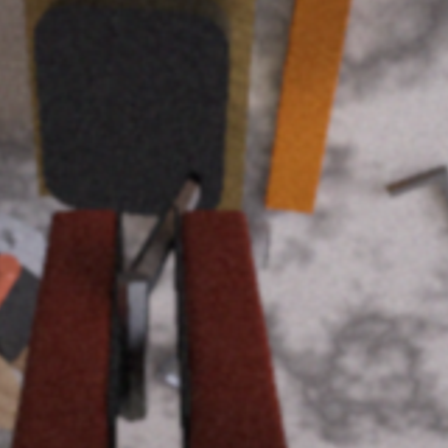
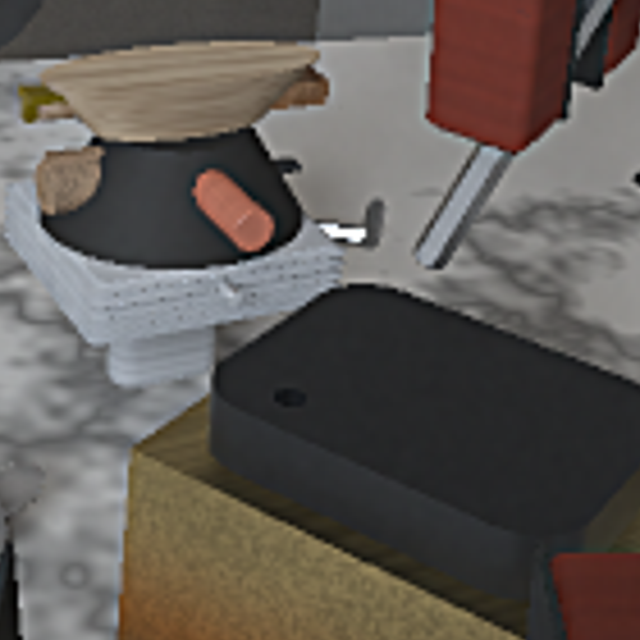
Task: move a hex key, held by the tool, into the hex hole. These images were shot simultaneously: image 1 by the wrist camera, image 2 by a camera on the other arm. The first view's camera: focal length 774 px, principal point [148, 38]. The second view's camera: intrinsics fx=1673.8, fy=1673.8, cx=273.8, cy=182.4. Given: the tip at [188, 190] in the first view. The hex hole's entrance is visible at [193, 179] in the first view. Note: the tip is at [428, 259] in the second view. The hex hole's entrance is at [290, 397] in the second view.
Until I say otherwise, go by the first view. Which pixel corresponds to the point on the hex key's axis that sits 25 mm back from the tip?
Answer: [165, 232]

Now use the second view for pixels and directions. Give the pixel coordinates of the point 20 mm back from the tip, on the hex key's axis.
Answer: [504, 136]

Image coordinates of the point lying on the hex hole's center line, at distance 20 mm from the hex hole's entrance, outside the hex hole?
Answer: [305, 271]

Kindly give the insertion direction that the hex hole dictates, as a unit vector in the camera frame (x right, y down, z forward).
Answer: [-0.09, 0.90, 0.42]

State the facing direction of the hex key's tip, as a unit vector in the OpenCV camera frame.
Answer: [-0.41, 0.76, 0.51]

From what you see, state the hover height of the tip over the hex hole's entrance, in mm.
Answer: 29.0

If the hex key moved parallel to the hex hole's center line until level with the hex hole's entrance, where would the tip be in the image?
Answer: [399, 451]

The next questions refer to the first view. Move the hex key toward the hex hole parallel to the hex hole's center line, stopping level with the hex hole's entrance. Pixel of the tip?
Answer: [200, 116]

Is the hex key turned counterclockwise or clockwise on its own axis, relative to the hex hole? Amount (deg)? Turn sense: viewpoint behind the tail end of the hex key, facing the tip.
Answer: Hard to tell from this view: probably between 16.0 degrees clockwise and 20.0 degrees counterclockwise. I'd look again from closer, or from another side.

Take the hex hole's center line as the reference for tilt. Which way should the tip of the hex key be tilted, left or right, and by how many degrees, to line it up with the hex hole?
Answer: Left, 5.9 degrees

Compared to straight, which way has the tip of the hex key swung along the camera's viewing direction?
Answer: Away from the camera

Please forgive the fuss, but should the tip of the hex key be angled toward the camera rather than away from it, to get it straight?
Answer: Yes

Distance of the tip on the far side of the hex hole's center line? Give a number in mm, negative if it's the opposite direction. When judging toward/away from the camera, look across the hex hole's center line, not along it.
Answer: -18.2

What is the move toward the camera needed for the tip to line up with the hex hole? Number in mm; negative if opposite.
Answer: -18.2
